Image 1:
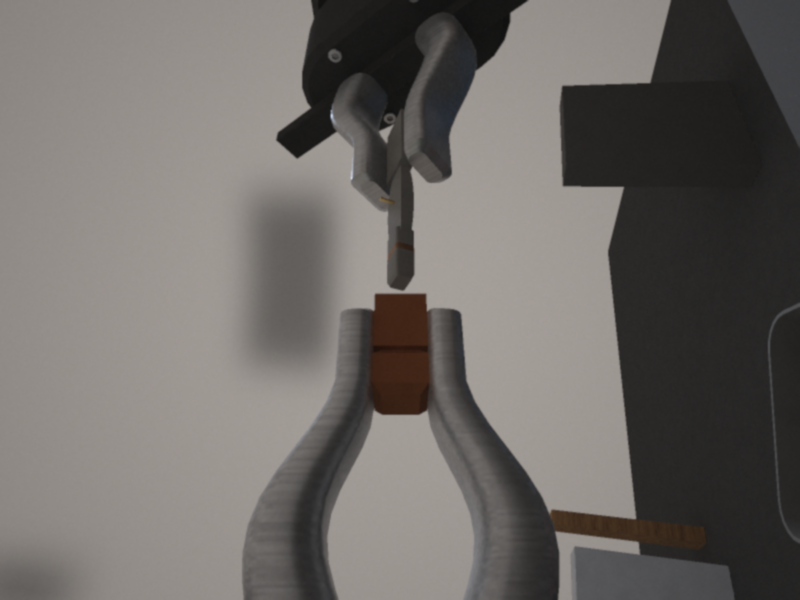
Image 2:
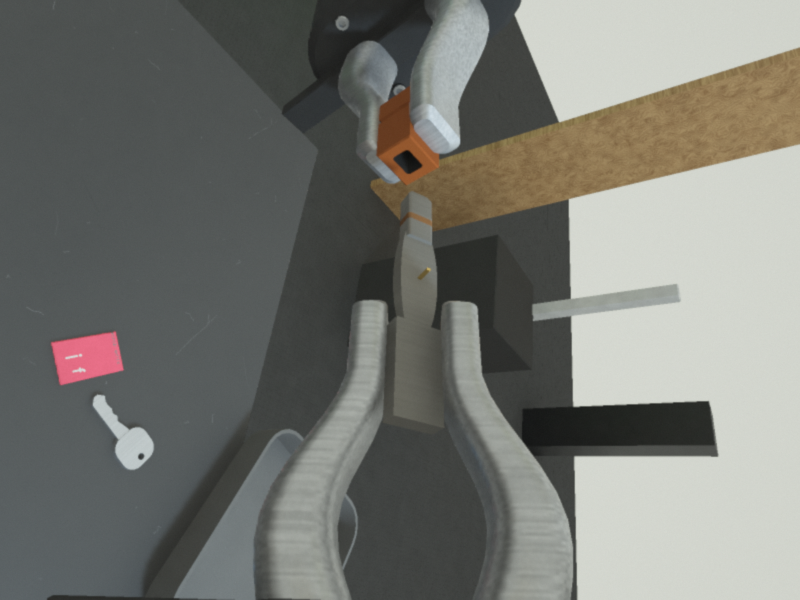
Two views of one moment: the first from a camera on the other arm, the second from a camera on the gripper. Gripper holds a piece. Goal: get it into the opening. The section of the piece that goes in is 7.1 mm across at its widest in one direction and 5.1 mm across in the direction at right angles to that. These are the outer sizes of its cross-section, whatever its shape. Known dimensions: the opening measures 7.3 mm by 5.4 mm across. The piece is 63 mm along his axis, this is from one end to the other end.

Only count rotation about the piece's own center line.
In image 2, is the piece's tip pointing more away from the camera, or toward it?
away
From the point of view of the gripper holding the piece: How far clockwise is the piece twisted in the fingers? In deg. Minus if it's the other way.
+31
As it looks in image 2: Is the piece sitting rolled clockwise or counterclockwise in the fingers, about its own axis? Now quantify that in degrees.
clockwise, 31°
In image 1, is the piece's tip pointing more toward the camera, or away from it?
toward
